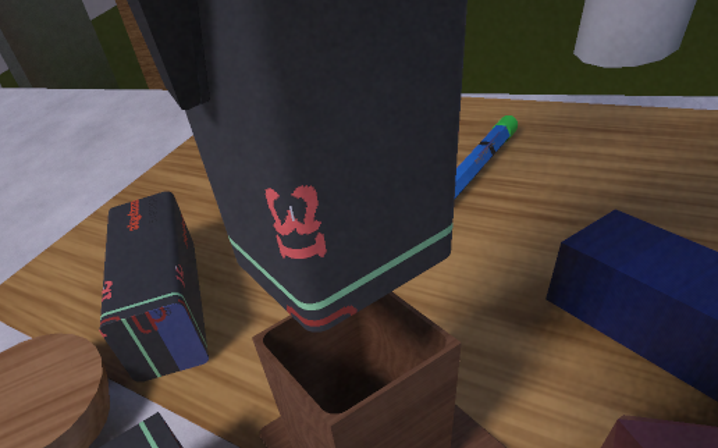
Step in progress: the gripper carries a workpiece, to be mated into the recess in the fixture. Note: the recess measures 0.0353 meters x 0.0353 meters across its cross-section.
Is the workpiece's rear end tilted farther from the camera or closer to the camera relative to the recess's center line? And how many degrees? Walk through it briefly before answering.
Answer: If it were straight, the workpiece would be seen about 54° from end-on
It's seen about 54° from end-on
Its rear end leans 54 - 54 = 0°
Answer: 0°
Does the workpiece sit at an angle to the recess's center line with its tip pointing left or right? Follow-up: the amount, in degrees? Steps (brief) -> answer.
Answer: Tip at (337, 255)
30 mm back along its center line: (314, 101)
If it were straight, that would be at (314, 101)
The difference has a component of 0.5 px left
At about 6.18 px/mm, that's 0.5 / 6.18 = 0.1 mm
Its rear end leans asin(0.1 / 30) = 0° that way
Answer: 0°
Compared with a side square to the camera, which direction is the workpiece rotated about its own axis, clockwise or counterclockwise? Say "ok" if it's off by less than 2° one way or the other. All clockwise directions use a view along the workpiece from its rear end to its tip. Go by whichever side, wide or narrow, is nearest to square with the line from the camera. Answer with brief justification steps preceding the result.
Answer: Across its tip, its midline runs from (268, 294) to (402, 218)
Square to the camera, that would run from (258, 270) to (420, 238)
So it's rolled about 30° counterclockwise
Answer: counterclockwise
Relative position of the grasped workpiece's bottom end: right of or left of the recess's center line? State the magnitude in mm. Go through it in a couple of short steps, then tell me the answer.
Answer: Tip at (337, 255), recess at (349, 339)
Gap along the axis ≈ 25.6 mm
Pushed straight in, it lands at (349, 340)
Its miss has a component of 0.2 px right
Scale that way ≈ 4.0 px/mm
Offset = 0.2 / 4.0 = 0.0 mm
Answer: 0.0 mm
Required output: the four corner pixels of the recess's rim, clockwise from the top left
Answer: (257, 337), (364, 275), (453, 342), (331, 420)
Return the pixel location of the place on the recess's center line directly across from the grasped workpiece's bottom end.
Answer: (337, 254)
